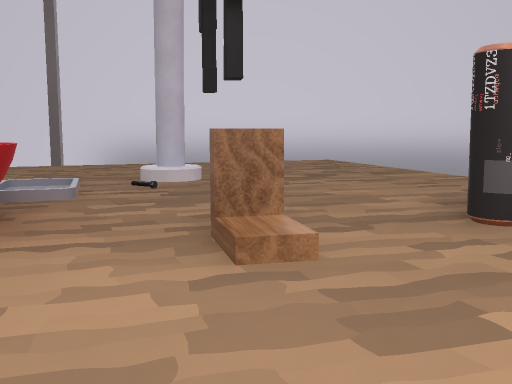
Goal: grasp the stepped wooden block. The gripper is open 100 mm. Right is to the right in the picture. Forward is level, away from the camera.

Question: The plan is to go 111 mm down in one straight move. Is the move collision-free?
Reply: No
